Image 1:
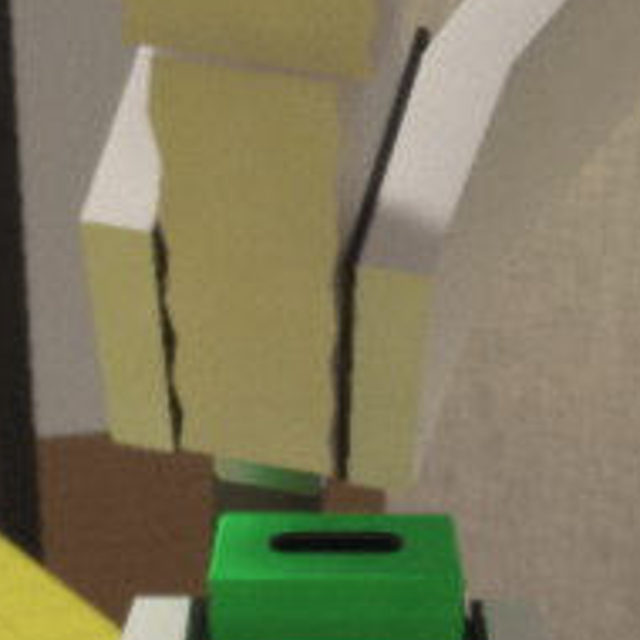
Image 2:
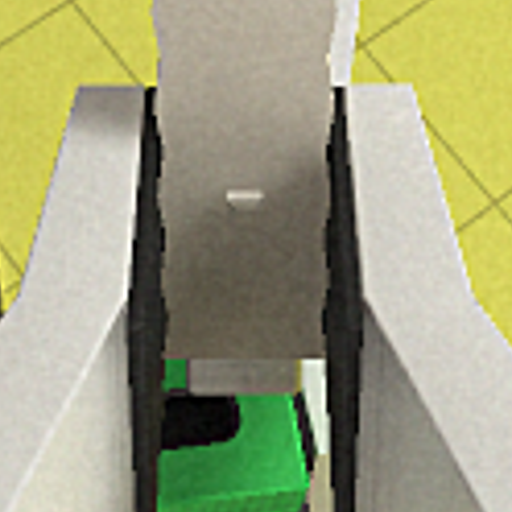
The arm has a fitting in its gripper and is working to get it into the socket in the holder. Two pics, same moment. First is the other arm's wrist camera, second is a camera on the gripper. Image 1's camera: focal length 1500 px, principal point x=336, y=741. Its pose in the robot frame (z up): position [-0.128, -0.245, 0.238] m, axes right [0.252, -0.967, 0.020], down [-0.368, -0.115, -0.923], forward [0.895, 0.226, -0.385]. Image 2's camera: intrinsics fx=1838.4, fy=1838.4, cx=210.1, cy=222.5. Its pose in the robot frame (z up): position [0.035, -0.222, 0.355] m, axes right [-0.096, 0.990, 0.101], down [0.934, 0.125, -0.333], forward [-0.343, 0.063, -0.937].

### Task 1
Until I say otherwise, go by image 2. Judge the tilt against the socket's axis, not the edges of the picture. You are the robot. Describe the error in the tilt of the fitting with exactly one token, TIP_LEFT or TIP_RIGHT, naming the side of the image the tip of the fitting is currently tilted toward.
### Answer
TIP_RIGHT
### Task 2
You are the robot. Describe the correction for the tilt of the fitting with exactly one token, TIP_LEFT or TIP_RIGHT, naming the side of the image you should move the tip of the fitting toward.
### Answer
TIP_LEFT
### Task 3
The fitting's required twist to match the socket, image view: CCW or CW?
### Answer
CCW
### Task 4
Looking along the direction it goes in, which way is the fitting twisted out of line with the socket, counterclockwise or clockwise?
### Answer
It's twisted 12.0° clockwise out of line.
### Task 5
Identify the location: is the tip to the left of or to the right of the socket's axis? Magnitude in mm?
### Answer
Right, 5.2 mm
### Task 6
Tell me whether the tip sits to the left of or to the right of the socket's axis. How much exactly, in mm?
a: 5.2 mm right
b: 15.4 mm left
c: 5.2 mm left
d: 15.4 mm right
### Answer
a
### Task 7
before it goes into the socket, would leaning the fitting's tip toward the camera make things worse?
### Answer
yes
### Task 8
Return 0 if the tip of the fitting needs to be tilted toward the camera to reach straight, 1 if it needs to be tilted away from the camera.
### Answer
1
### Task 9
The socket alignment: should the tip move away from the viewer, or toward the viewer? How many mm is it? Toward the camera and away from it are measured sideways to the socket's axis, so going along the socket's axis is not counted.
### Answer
Toward, 2.4 mm
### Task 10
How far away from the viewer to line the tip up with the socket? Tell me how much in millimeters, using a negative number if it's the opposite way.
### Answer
-2.4
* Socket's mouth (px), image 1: x=336, y=542
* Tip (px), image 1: x=270, y=475
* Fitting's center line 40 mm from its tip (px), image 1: x=259, y=46
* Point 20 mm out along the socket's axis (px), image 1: x=336, y=313
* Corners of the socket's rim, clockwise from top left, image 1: x=275, y=533, x=397, y=533, x=399, y=551, x=273, y=551
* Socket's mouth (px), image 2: x=170, y=419
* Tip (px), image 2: x=244, y=383
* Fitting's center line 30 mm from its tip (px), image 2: x=244, y=69
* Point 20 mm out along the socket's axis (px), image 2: x=192, y=327
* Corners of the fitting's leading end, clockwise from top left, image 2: x=189, y=372, x=299, y=372, x=300, y=395, x=188, y=395
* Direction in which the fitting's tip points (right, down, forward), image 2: [0.01, 0.81, 0.58]
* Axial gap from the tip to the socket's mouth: 6.2 mm
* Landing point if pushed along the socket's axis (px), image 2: x=236, y=410
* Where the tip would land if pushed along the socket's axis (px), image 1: x=272, y=542
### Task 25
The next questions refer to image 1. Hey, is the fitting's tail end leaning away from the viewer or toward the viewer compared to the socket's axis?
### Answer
Toward
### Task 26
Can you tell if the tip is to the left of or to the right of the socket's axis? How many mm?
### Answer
Left, 5.7 mm
